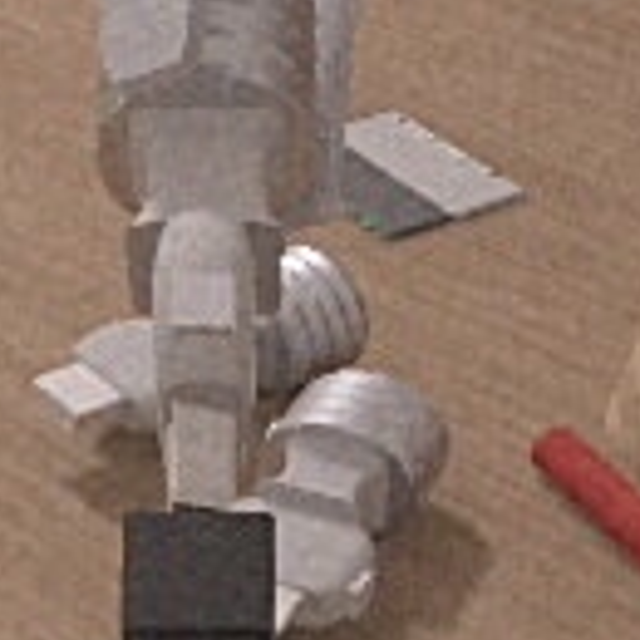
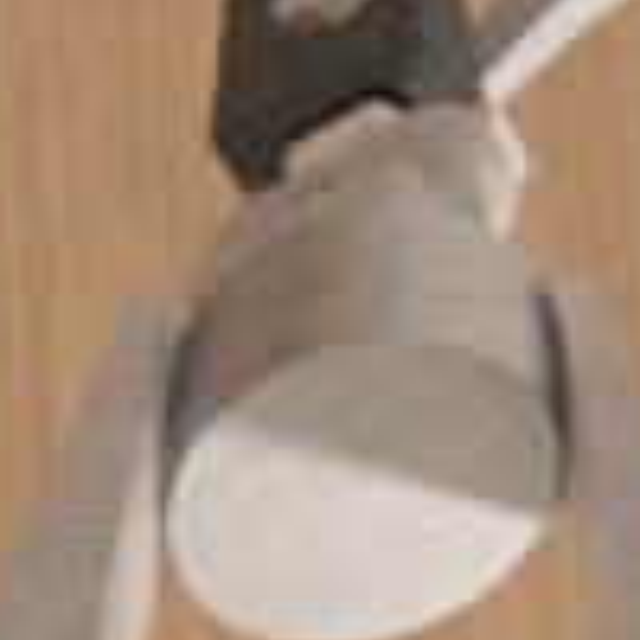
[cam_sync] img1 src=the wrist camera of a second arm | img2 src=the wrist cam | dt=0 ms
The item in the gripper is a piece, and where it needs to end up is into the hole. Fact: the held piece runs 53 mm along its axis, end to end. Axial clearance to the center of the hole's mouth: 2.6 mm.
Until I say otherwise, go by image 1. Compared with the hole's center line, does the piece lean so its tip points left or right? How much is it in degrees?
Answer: 0°
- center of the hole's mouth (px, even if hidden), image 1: (200, 558)
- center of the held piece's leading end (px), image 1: (202, 530)
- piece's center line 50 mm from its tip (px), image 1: (208, 39)
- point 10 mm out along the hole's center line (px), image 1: (202, 449)
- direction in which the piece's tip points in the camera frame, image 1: [-0.01, 0.94, -0.34]
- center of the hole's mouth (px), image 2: (350, 137)
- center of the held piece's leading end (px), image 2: (347, 150)
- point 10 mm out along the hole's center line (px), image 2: (352, 186)
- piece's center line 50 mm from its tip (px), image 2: (361, 468)
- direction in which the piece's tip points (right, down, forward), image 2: [0.00, -0.43, 0.90]
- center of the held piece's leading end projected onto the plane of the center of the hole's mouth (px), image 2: (347, 138)
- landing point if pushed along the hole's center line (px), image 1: (201, 559)

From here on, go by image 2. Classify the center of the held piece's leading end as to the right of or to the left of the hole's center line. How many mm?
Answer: 0 mm

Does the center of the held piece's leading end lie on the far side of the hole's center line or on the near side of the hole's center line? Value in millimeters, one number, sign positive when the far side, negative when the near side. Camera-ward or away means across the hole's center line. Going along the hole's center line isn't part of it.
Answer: 0
